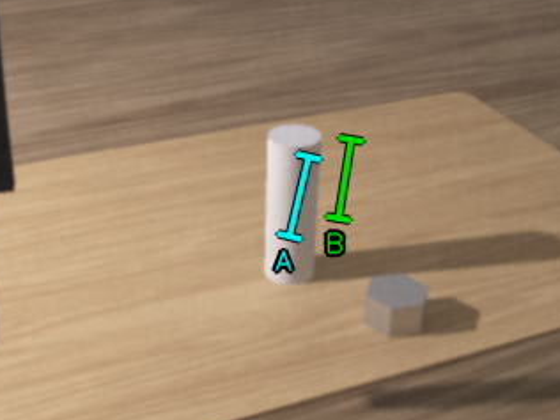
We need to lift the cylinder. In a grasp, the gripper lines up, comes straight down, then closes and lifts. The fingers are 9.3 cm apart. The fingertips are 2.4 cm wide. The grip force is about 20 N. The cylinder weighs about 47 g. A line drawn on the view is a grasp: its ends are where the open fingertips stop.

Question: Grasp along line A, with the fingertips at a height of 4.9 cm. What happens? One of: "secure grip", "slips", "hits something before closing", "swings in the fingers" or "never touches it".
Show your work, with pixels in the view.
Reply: Open fingertips: (289, 236) and (308, 156)
Way in: clear.
The fingers overlap it by 3.6 cm from their tips.
Width at the pads: 2.7 cm
Once gripped, the pads press on it head-on.
Weight: about 47 g
Center of mass: (291, 206), 0.5 cm horizontally from the middle of where it's gripped
The pads can hold that.
Answer: secure grip
